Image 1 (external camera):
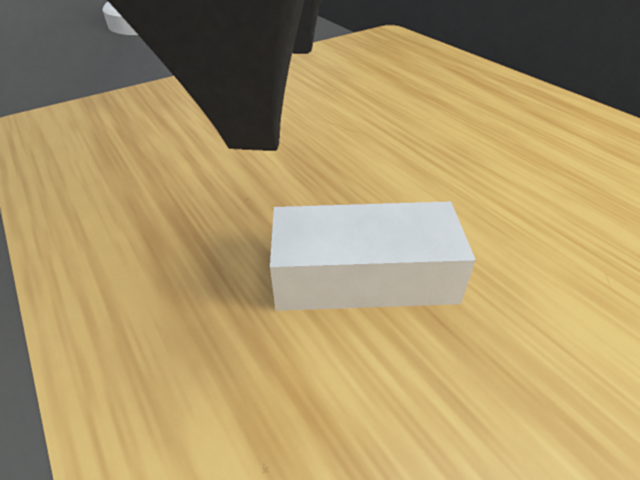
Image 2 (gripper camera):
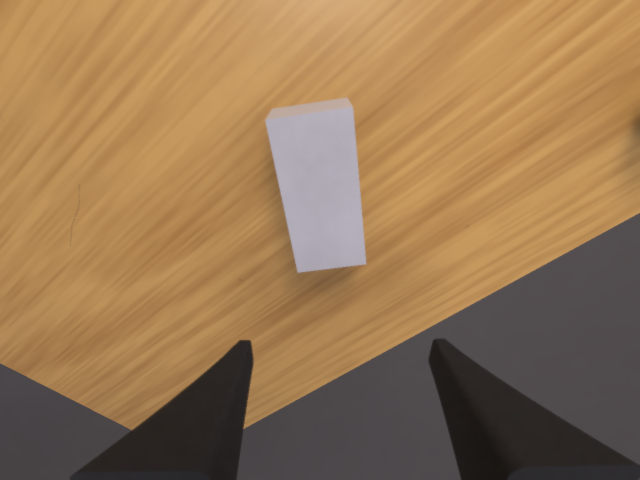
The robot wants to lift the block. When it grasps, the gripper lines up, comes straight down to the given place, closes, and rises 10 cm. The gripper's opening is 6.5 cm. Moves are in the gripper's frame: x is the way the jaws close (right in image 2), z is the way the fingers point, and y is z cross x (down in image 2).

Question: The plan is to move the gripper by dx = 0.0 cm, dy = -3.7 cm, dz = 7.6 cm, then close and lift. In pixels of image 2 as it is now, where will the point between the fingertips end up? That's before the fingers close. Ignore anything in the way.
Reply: [334, 179]

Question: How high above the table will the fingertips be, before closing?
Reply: 1.3 cm

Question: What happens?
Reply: It's held firmly, and lifts cleanly.
